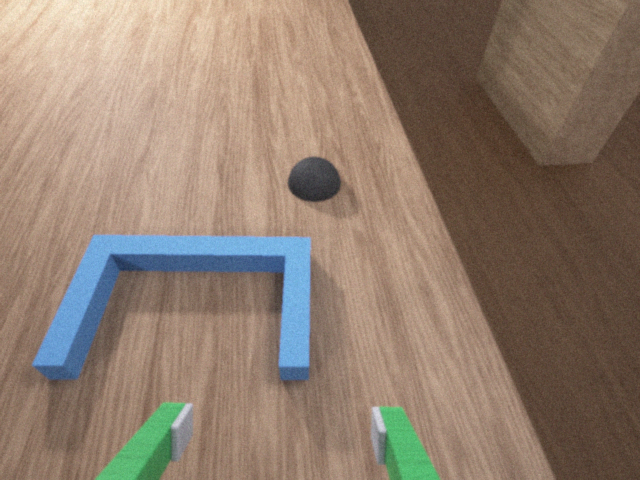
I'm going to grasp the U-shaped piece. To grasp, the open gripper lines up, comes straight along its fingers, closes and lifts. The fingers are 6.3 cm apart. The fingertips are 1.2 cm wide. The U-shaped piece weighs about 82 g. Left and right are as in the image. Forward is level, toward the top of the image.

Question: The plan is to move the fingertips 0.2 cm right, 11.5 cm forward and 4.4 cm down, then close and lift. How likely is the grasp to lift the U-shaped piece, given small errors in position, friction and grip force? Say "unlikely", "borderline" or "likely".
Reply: unlikely
